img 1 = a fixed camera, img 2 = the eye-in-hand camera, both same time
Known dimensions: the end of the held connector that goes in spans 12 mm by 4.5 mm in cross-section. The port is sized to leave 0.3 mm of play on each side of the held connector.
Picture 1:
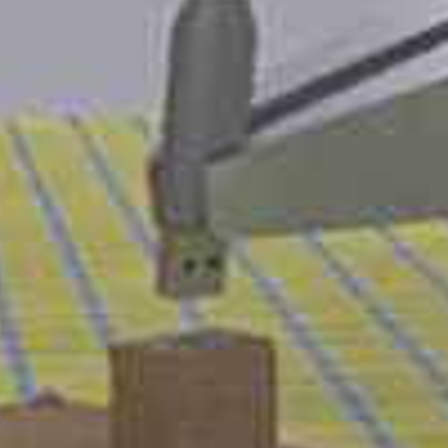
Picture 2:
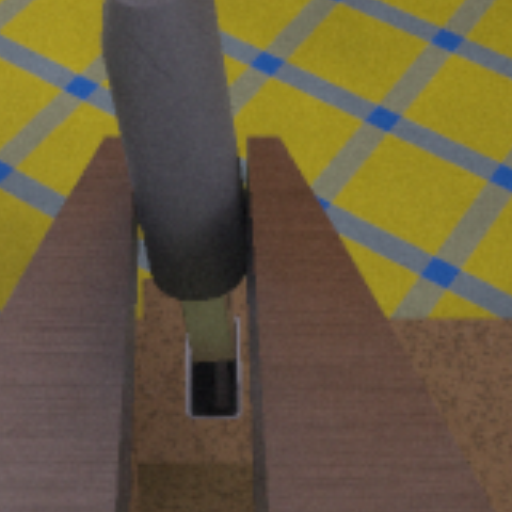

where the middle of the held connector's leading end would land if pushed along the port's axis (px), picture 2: [212, 360]
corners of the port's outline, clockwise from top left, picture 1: [153, 343], [211, 334], [231, 338], [173, 347]
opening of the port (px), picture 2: [213, 365]
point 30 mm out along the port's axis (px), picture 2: [215, 175]
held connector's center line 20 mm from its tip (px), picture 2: [190, 191]
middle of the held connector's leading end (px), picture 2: [213, 312]
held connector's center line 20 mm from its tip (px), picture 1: [200, 176]

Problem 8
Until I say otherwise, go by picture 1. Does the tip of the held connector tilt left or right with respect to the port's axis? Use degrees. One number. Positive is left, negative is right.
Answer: 6

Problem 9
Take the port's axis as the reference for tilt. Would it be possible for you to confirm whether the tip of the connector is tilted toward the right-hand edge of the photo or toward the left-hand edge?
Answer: It is tilted toward the left-hand edge.
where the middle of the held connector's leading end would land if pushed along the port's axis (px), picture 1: [190, 341]
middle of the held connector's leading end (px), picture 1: [189, 294]

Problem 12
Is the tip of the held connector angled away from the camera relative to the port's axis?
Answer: yes
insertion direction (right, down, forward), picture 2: [0.00, 0.81, 0.58]
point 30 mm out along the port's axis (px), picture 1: [190, 162]
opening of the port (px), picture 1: [192, 340]

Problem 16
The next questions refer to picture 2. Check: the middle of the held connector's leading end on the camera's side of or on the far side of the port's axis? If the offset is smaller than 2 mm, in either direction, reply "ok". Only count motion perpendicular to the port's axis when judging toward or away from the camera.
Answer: ok

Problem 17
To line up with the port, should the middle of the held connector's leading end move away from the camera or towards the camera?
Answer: towards
